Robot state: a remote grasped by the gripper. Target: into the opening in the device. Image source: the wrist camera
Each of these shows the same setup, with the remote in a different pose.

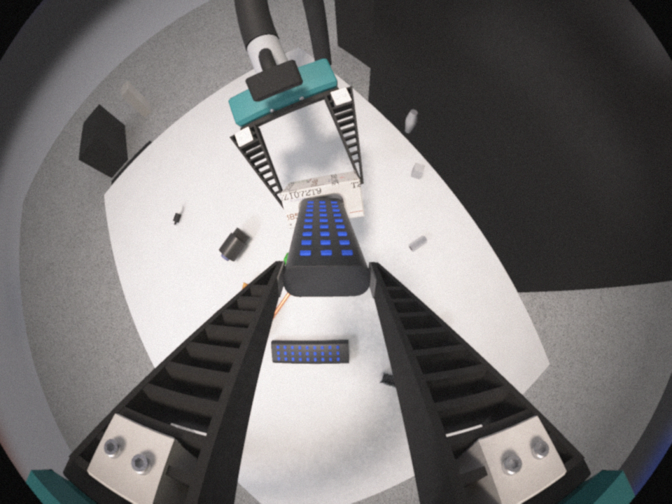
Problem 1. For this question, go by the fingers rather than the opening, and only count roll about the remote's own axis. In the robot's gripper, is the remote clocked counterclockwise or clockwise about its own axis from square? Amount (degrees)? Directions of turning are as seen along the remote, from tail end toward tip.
0°

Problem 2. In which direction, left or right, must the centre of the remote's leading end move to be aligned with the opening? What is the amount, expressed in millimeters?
right, 0.3 mm

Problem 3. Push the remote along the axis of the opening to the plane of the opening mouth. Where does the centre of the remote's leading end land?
(321, 206)

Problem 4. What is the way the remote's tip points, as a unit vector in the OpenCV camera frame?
[-0.07, -0.44, 0.89]

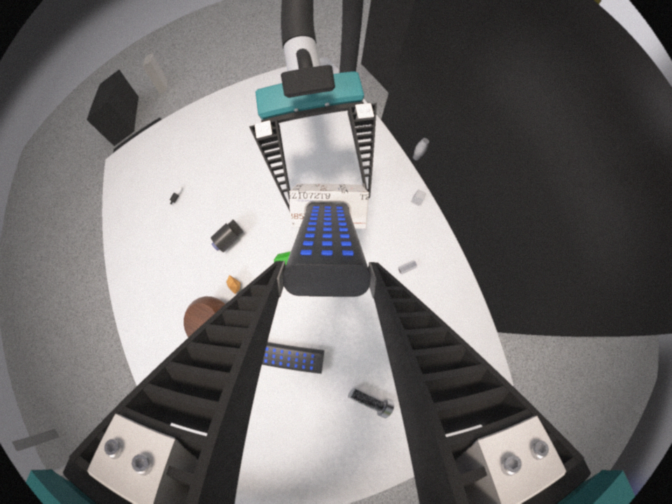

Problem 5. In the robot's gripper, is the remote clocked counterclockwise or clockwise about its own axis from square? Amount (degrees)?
0°

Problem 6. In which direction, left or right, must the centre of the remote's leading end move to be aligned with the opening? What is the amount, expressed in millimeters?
0.0 mm

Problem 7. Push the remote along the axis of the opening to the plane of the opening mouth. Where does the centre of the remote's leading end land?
(327, 211)

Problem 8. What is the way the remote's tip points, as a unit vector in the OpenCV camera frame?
[-0.03, -0.40, 0.92]

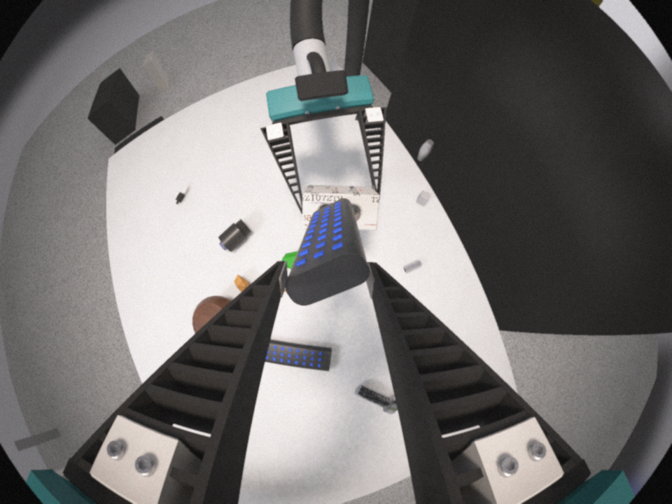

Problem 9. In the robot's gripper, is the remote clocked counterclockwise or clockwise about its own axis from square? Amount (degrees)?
counterclockwise, 27°

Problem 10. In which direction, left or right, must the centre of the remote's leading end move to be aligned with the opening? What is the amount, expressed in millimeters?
right, 7.4 mm

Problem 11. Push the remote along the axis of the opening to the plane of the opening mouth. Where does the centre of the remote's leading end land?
(332, 210)

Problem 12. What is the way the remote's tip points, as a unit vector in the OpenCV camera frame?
[0.01, -0.40, 0.92]

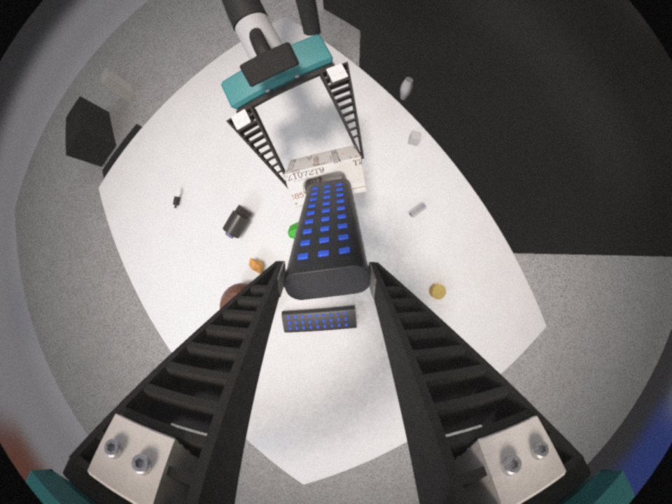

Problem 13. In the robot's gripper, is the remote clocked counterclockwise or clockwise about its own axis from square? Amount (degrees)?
counterclockwise, 11°

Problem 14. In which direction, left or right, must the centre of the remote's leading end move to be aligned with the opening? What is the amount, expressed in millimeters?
left, 2.8 mm

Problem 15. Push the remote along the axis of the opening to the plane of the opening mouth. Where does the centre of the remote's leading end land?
(328, 183)

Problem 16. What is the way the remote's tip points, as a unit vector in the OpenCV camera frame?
[-0.01, -0.57, 0.82]

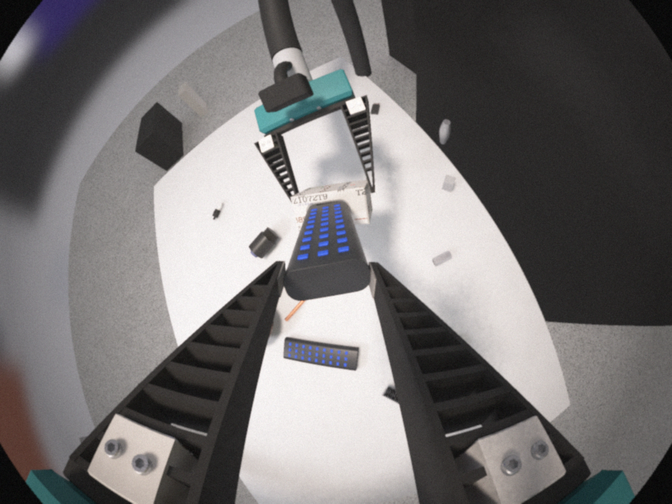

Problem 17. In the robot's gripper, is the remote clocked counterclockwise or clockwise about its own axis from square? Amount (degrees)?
counterclockwise, 12°

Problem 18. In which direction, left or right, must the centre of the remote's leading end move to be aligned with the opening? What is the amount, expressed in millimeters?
left, 1.7 mm

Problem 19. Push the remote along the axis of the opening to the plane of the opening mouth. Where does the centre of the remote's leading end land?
(329, 210)

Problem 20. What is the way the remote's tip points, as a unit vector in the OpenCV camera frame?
[-0.03, -0.40, 0.92]

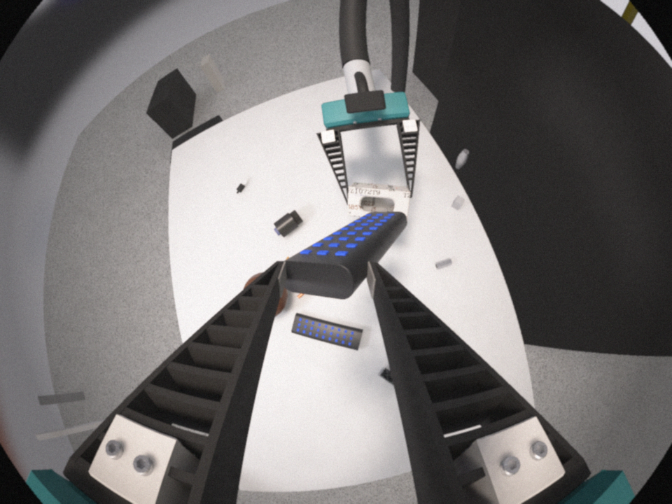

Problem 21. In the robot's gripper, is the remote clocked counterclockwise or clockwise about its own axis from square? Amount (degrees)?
counterclockwise, 9°

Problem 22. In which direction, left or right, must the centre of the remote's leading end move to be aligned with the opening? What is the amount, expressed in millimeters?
left, 8.7 mm

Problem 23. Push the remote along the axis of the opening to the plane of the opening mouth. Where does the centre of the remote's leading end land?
(384, 205)

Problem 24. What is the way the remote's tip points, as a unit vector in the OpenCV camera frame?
[0.44, -0.32, 0.84]
